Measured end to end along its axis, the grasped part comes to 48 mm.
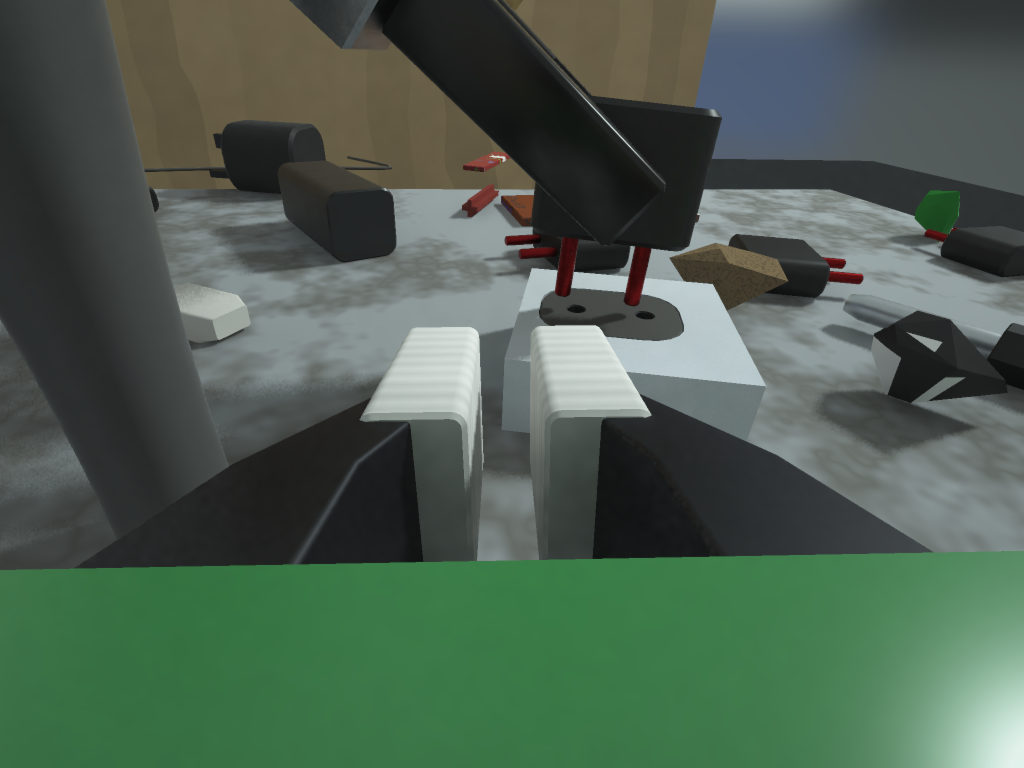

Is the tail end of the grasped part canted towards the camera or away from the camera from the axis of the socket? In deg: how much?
away, 5°

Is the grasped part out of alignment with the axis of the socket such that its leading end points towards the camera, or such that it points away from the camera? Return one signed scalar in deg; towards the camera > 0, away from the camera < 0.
5

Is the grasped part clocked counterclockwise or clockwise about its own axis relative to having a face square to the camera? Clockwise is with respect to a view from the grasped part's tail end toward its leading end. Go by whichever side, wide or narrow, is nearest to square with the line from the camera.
counterclockwise

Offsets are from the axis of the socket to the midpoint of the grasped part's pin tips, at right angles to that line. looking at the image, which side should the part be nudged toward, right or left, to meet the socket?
right

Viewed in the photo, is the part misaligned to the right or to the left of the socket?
Left
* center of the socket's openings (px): (610, 311)
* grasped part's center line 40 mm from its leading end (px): (625, 139)
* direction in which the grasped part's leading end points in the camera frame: [-0.10, 0.88, 0.46]
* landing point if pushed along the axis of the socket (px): (594, 310)
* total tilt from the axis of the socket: 6°
